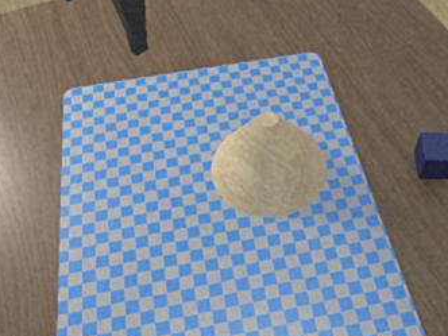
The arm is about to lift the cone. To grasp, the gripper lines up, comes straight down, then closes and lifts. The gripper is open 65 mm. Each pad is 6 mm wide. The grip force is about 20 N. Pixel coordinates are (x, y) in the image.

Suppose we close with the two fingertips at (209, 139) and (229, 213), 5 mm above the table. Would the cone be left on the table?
Yes
